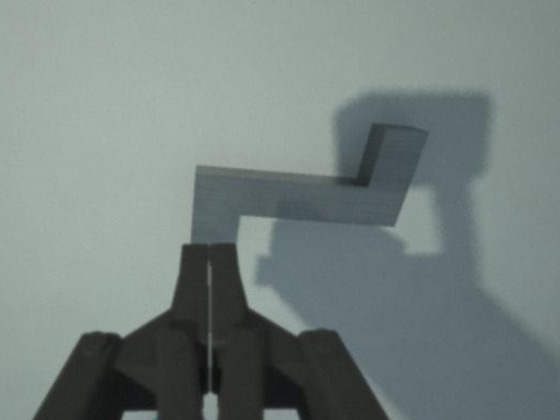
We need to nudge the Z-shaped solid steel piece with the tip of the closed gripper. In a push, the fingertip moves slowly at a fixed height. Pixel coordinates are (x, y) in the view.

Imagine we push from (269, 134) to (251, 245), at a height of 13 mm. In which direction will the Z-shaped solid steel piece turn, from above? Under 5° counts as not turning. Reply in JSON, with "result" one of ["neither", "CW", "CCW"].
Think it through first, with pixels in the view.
In the view, it goes mostly down.
The center of mass is at (295, 196).
The push's line passes left of the center of mass.
Pushing down, left of the center of mass, turns it counterclockwise.
Answer: {"result": "CCW"}
